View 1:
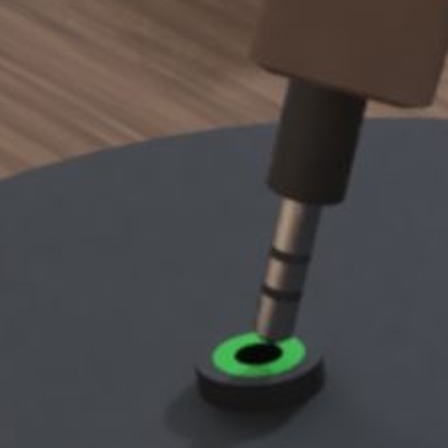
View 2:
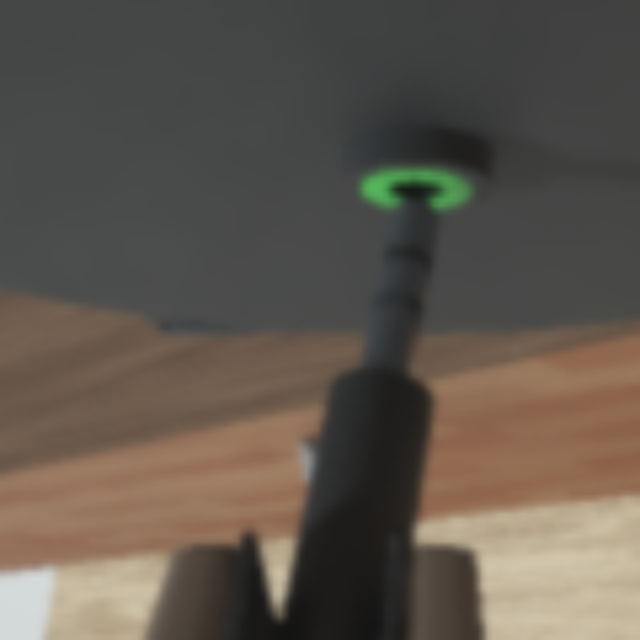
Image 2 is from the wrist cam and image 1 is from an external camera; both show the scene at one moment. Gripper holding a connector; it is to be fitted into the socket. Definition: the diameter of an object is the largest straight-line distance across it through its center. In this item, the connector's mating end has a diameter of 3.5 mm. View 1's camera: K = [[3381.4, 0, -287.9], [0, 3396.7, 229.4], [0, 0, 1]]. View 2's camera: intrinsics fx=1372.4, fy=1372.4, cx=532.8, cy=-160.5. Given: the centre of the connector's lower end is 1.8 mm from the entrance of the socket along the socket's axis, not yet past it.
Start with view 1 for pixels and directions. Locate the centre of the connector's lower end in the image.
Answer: (271, 337)

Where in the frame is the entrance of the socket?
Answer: (258, 354)

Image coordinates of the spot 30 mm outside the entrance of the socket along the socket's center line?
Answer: (224, 33)

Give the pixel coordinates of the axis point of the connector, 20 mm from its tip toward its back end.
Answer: (320, 123)

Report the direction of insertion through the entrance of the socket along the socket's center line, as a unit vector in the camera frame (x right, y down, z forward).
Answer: [0.16, 0.90, 0.41]

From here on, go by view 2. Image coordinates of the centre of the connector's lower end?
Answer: (417, 207)

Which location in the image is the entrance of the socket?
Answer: (416, 189)

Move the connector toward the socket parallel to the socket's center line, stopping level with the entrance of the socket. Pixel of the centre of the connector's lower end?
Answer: (418, 183)

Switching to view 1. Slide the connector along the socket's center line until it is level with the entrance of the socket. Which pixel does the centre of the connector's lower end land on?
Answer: (272, 355)

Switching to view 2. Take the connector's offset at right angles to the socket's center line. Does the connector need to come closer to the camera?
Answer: No.

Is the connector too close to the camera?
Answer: Yes.

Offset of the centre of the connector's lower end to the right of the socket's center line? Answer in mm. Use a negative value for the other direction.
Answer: 0.1

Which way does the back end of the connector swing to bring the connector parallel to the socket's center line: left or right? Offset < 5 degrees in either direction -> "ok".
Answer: Right

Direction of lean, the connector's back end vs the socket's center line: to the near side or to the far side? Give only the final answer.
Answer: Near side

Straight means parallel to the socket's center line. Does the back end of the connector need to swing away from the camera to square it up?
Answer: Yes
